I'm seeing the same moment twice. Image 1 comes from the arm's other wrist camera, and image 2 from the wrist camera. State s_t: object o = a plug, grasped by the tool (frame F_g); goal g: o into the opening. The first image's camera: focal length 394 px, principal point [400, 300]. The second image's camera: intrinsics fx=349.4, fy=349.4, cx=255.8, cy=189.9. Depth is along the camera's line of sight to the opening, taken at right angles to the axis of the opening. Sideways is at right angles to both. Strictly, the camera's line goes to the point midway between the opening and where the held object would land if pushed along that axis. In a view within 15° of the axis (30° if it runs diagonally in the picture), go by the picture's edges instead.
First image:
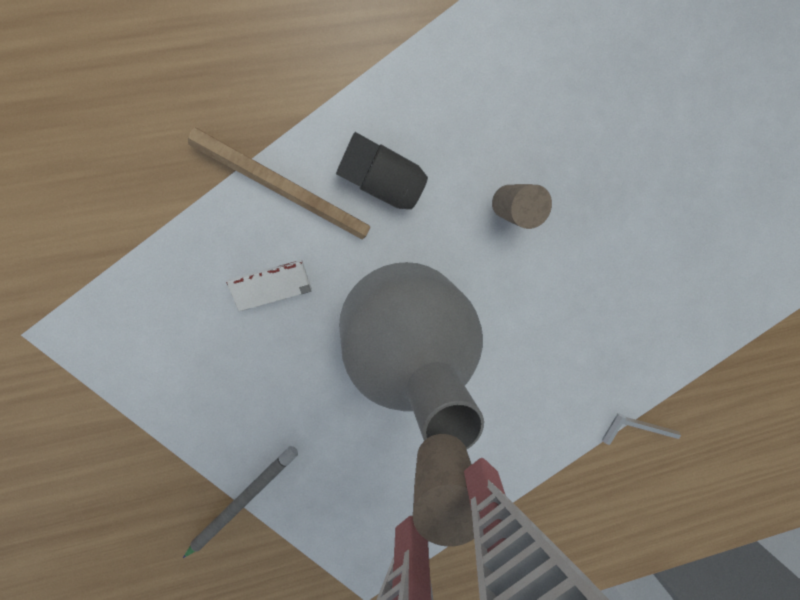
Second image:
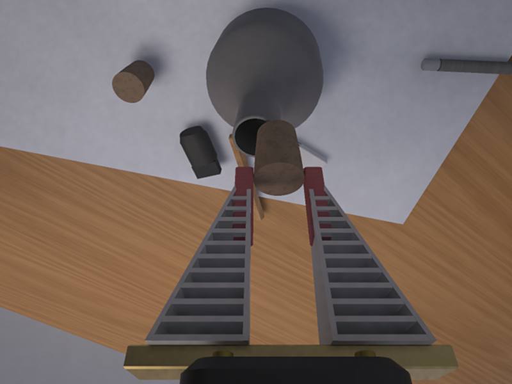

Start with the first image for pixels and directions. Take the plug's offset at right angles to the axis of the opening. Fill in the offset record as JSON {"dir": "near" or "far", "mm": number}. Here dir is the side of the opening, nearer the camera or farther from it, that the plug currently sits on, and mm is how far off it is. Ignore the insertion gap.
{"dir": "far", "mm": 6.6}
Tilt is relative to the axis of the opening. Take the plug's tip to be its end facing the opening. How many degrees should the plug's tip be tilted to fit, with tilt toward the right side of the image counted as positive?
-8.9°
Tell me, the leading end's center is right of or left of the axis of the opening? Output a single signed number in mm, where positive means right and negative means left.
-7.4
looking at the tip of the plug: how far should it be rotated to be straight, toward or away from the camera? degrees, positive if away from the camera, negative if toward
-9.8°
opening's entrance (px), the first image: [454, 429]
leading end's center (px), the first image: [442, 456]
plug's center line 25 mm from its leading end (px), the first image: [449, 512]
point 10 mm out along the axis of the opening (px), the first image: [463, 449]
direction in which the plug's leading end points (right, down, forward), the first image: [0.03, -0.24, 0.97]
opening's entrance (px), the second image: [255, 137]
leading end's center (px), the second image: [276, 134]
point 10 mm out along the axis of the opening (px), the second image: [254, 149]
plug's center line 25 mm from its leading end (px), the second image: [278, 177]
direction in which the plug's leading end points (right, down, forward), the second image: [0.00, -0.78, 0.62]
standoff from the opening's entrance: 2.1 mm
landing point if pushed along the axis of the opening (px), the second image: [276, 132]
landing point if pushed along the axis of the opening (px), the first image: [440, 452]
